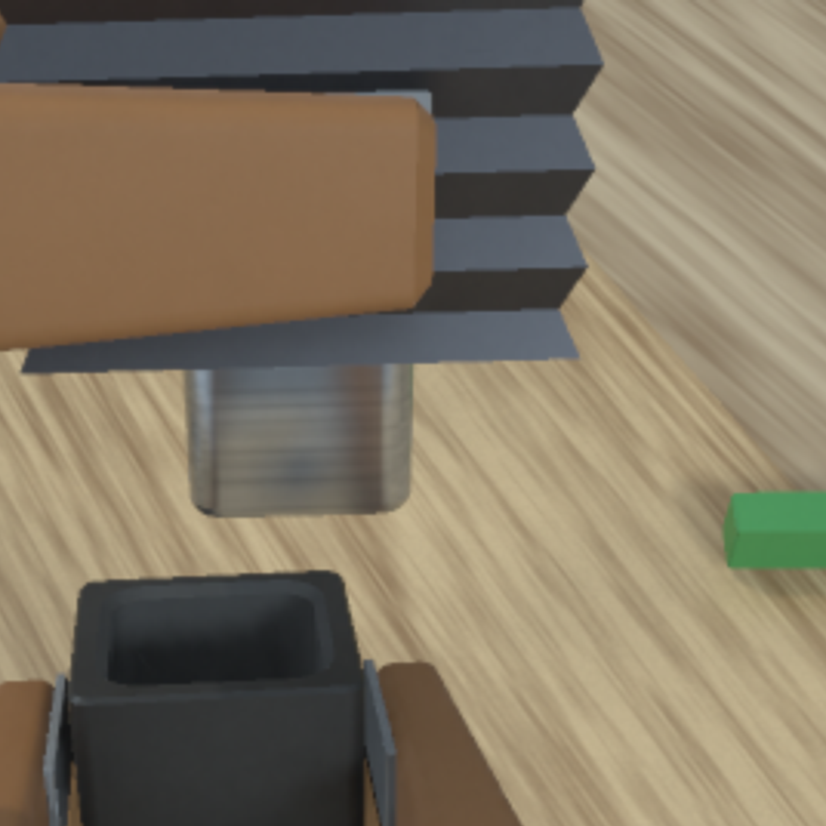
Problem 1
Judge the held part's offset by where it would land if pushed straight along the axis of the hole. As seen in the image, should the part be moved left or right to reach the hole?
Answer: Left
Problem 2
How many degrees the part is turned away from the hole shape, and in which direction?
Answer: 3° clockwise
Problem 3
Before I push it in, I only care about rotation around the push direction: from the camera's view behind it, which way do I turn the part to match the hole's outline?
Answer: Counterclockwise
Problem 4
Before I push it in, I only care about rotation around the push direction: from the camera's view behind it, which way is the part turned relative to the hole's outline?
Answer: Clockwise
